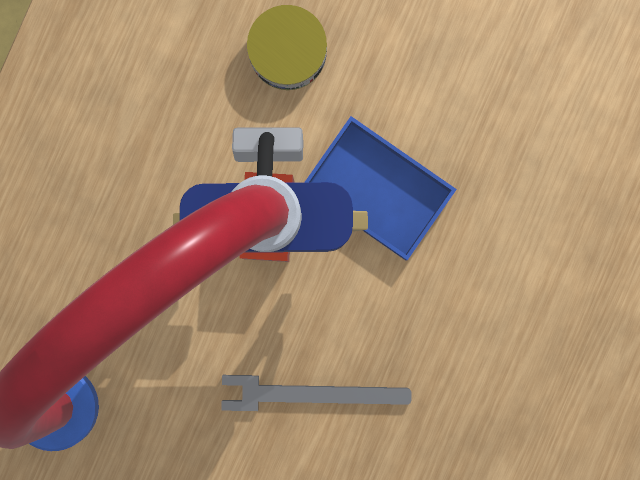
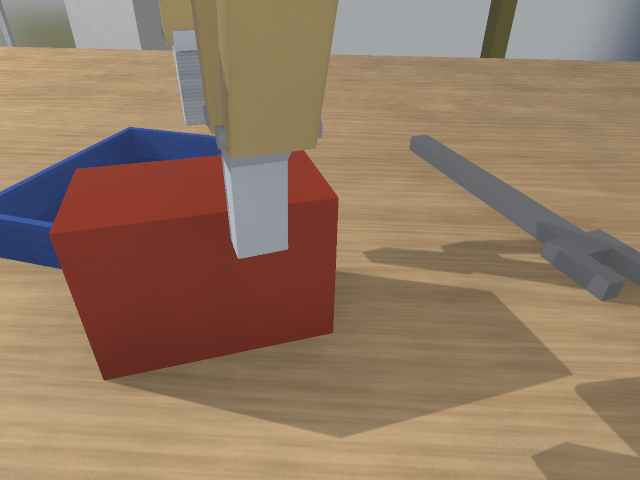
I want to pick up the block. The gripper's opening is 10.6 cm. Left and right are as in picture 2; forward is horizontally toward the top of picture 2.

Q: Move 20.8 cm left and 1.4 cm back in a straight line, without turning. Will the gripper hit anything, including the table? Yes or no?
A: No
